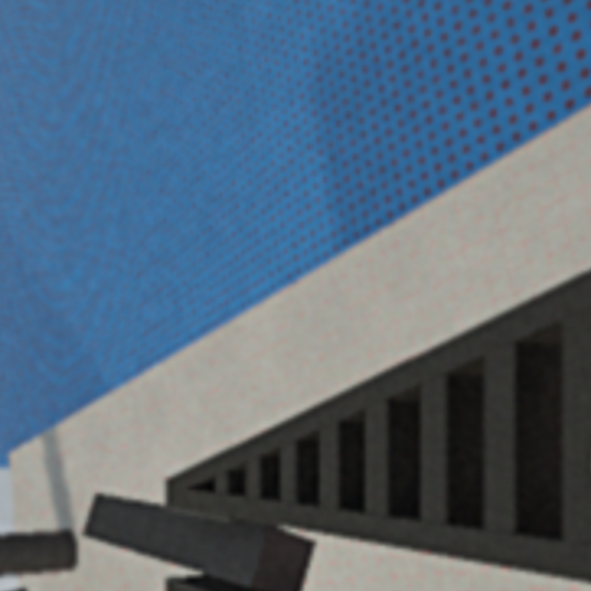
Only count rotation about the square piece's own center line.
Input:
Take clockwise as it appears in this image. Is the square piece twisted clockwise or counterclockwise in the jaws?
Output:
clockwise
